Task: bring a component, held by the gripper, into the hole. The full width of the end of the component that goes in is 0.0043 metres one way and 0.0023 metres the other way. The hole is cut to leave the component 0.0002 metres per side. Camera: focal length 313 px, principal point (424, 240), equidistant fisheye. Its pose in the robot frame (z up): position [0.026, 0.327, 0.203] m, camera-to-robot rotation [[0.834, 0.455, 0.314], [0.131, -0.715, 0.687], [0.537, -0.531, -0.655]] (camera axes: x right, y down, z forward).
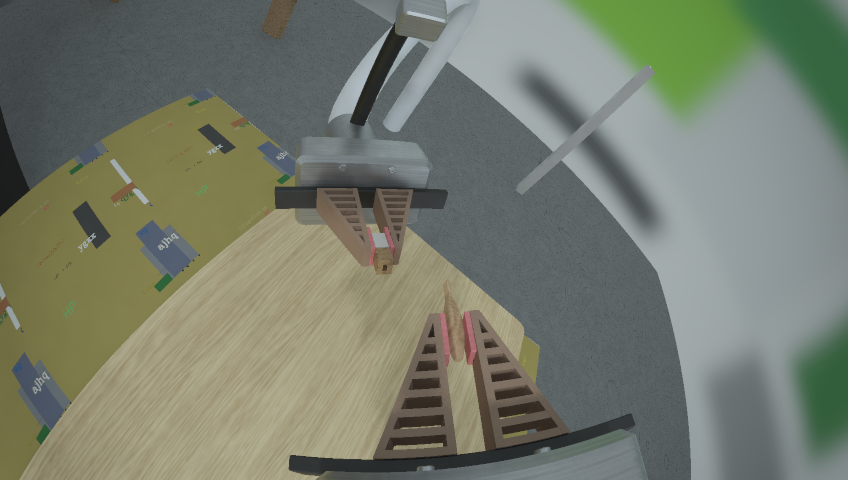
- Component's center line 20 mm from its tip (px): (452, 317)
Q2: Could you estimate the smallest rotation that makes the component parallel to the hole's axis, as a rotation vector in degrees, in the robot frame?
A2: [-8, 0, 11]
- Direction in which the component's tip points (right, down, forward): [-0.08, -0.69, 0.72]
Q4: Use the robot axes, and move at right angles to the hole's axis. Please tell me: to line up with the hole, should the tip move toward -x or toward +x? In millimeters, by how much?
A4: 15.2 mm -x
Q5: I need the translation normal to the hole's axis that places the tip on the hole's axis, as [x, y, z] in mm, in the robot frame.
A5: [-15.2, -11.2, -18.6]
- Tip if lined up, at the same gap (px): (396, 305)
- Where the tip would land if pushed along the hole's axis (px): (429, 247)
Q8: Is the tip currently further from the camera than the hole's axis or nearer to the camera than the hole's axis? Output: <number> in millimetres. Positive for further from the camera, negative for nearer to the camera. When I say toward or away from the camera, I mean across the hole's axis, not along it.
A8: -2.3
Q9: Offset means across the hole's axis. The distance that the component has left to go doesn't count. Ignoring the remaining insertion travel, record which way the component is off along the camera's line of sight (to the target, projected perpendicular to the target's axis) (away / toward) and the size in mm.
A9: Toward, 2.3 mm
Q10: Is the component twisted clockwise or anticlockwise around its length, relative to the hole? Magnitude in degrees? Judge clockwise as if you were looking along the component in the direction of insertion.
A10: Unclear from this view: probably between 36 degrees clockwise and 7 degrees anticlockwise. I'd look again from closer, or from another side.
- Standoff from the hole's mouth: 25.6 mm
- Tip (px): (446, 282)
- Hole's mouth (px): (385, 268)
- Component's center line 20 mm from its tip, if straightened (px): (462, 315)
